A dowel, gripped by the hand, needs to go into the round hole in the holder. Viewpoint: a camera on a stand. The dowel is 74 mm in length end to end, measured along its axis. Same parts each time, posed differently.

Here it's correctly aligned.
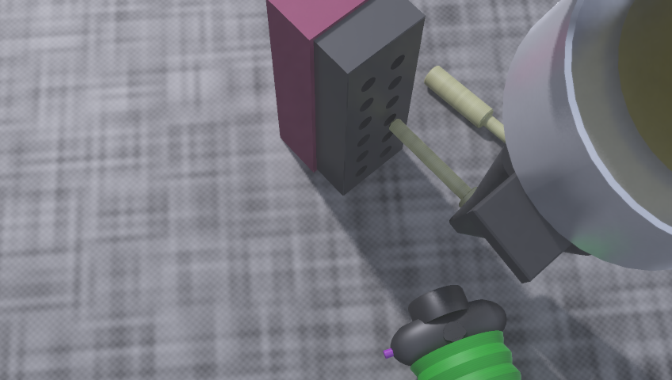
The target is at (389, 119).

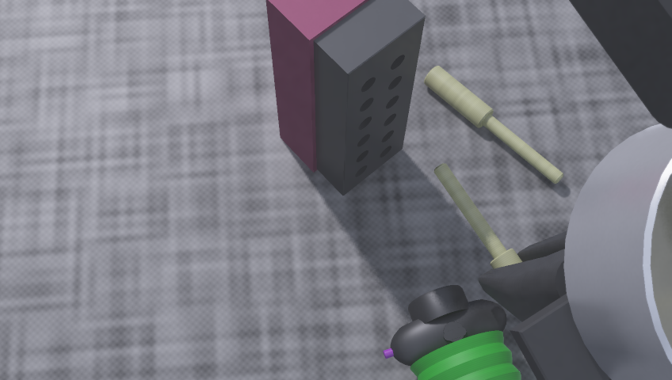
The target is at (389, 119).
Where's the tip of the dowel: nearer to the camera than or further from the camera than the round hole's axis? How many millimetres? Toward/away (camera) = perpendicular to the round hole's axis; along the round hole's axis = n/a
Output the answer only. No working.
Further, 2.2 mm
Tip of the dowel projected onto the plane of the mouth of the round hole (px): (391, 120)
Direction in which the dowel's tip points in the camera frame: [-0.53, -0.81, 0.25]
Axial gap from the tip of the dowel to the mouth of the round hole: 26.7 mm

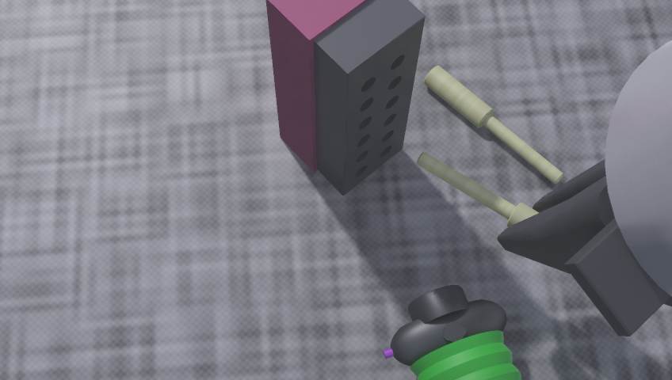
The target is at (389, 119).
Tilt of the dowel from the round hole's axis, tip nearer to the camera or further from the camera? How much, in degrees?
Nearer, 3 degrees
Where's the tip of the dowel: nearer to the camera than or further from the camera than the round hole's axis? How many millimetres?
Nearer, 0.8 mm
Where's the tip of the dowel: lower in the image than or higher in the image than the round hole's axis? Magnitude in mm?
Lower, 2.2 mm
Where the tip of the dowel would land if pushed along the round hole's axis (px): (385, 123)
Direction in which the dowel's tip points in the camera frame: [-0.81, -0.52, 0.28]
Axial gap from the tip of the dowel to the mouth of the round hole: 19.6 mm

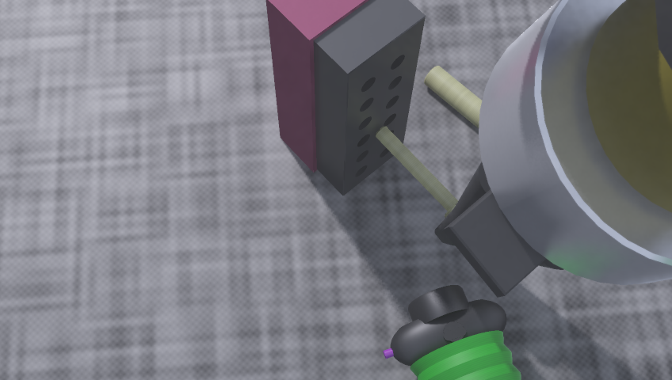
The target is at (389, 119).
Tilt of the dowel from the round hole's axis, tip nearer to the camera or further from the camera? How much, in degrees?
Nearer, 7 degrees
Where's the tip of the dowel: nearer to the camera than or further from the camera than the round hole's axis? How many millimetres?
Nearer, 1.2 mm
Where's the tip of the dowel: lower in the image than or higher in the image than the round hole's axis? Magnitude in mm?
Lower, 5.7 mm
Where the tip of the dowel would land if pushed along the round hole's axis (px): (378, 129)
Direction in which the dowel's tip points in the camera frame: [-0.67, -0.72, 0.18]
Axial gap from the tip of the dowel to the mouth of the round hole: 0.4 mm

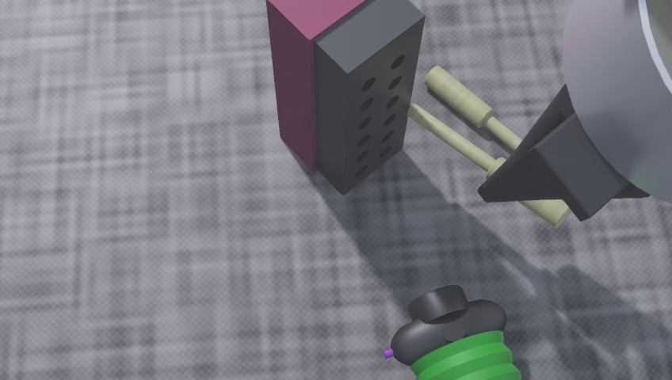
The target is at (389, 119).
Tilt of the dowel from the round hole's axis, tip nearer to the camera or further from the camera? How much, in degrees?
Further, 2 degrees
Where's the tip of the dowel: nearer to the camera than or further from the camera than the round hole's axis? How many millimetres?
Further, 7.6 mm
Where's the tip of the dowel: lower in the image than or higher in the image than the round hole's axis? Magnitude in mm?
Higher, 8.6 mm
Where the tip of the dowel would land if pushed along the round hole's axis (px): (409, 108)
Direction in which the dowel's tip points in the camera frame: [-0.74, -0.57, 0.35]
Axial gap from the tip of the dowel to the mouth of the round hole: 0.5 mm

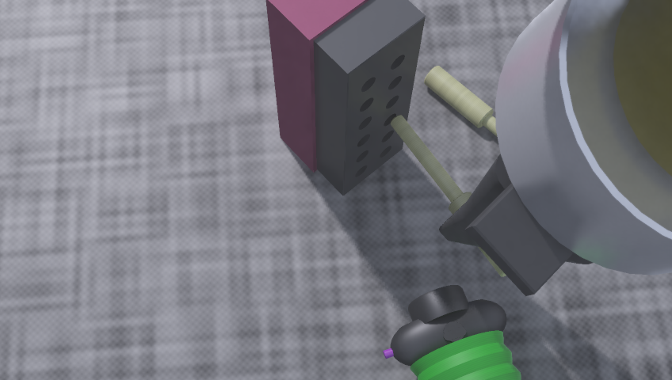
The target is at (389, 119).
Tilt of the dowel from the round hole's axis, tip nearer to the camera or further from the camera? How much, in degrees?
Further, 3 degrees
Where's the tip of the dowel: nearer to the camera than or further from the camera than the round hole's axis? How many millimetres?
Nearer, 0.7 mm
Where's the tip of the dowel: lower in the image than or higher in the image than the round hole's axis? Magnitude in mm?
Higher, 1.7 mm
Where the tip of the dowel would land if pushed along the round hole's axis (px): (392, 116)
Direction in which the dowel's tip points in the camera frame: [-0.55, -0.76, 0.35]
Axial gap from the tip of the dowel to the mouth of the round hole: 1.7 mm
